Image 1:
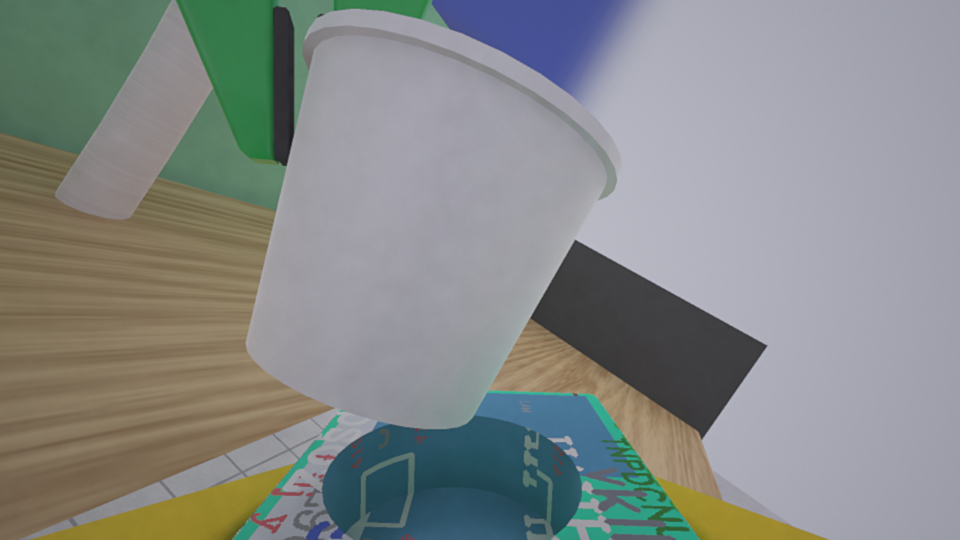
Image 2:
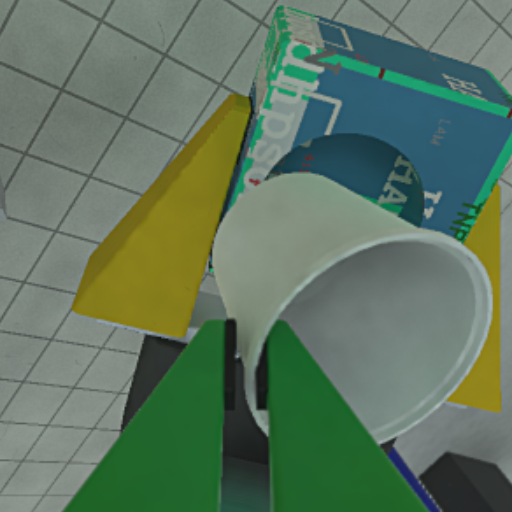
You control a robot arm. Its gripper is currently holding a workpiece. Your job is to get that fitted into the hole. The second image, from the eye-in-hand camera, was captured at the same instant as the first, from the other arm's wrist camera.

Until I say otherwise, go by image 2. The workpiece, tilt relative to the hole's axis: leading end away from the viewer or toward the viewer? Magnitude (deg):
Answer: toward, 4°
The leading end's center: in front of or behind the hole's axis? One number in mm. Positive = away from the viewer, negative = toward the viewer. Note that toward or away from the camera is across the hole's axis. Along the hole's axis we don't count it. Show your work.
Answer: Image 2: leading end at [286, 244], hole at [339, 212]
Image 1: leading end at [368, 370], hole at [454, 467]
Let g be the gap along the axis, d the offset away from image 2's camera, and s the offset to the right in image 2
s ≈ -14.1 mm
In image 2 it looks 4.5 mm out along the axis: 0.49 g + 0.87 d + 0.07 s = 4.5
In image 1 it looks 14.0 mm out along the axis: 0.87 g - 0.45 d + 0.21 s = 14.0
Solving: g = 17.6 mm, d = -3.6 mm
Answer: -3.6
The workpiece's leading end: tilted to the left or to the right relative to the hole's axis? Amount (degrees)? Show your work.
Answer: Leading end at [286, 244]
30 mm back along its center line: [344, 316]
If it were straight, that would be at [292, 321]
The difference has a component of 51.9 px to the right
At about 5.0 px/mm, that's 51.9 / 5.0 = 10.4 mm
Its tail end leans asin(10.4 / 30) = 20° that way, so its leading end points to the left
Answer: left, 20°
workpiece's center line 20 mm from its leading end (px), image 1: [414, 255]
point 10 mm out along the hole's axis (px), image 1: [456, 411]
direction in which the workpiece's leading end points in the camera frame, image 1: [-0.37, 0.93, -0.03]
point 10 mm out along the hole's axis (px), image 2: [344, 231]
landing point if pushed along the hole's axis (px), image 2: [282, 209]
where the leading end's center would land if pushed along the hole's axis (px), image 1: [367, 475]
